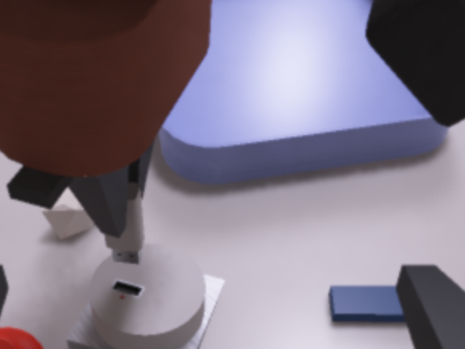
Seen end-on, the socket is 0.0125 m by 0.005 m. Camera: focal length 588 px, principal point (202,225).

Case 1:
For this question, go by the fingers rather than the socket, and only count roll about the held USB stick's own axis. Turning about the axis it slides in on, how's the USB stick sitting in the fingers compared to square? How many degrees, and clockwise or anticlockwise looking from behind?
10 degrees anticlockwise
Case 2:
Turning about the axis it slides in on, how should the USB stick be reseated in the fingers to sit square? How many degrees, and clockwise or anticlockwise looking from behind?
10 degrees clockwise
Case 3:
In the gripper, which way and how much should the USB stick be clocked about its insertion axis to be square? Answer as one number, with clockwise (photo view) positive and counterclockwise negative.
10°
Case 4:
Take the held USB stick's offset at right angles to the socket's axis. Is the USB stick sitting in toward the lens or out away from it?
out
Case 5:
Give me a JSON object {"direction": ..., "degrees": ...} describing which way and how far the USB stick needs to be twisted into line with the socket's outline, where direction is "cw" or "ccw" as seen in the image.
{"direction": "cw", "degrees": 11}
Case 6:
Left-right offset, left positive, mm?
-1.4 mm
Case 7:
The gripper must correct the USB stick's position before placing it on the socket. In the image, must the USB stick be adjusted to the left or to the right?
To the left
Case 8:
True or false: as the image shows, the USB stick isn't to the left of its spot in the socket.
True
